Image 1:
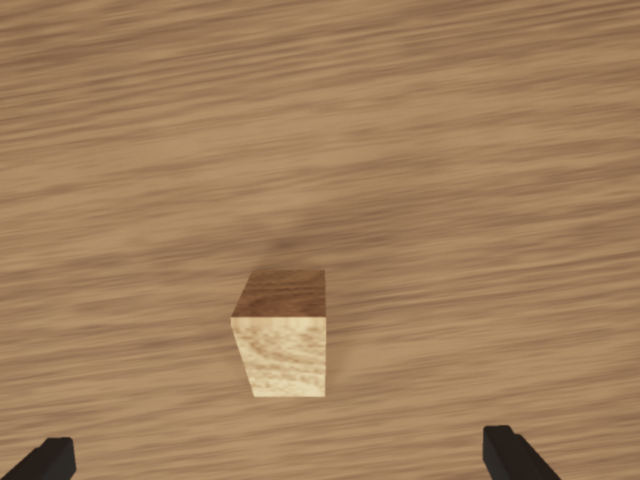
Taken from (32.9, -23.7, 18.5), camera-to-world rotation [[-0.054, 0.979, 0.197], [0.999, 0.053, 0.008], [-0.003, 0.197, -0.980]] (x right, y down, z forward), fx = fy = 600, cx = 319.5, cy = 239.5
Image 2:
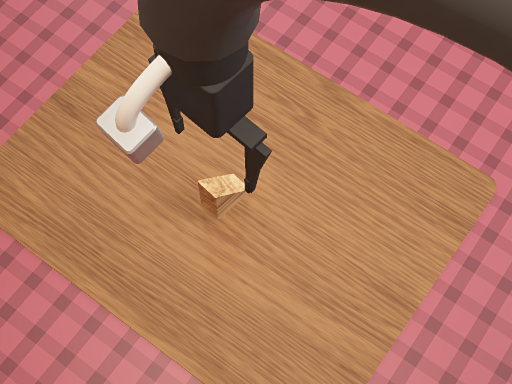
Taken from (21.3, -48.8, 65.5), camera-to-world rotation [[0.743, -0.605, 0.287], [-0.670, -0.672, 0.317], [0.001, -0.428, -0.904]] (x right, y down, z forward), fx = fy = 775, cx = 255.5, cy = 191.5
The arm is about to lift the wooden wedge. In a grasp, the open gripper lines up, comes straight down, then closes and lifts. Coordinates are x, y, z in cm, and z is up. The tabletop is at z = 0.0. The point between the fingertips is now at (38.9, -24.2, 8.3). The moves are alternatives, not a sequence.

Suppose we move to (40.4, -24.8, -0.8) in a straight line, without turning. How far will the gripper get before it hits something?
About 8.5 cm

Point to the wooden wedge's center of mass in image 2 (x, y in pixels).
(220, 193)

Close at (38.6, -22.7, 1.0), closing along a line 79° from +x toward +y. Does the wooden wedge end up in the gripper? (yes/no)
yes

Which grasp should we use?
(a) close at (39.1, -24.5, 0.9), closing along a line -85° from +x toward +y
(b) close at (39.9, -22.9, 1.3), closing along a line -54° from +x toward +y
(a)

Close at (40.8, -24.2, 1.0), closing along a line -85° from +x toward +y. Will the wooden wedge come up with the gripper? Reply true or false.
true

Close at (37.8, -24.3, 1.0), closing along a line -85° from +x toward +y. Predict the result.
It's held firmly, and lifts cleanly.

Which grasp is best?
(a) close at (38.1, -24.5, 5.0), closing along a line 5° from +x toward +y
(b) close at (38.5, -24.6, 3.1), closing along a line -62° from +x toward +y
(b)

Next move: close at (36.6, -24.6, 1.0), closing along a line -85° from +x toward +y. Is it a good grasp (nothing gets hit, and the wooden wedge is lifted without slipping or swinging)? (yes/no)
no

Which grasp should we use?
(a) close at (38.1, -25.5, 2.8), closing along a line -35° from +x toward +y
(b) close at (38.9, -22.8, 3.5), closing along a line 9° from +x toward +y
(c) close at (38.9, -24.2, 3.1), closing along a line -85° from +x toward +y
(c)
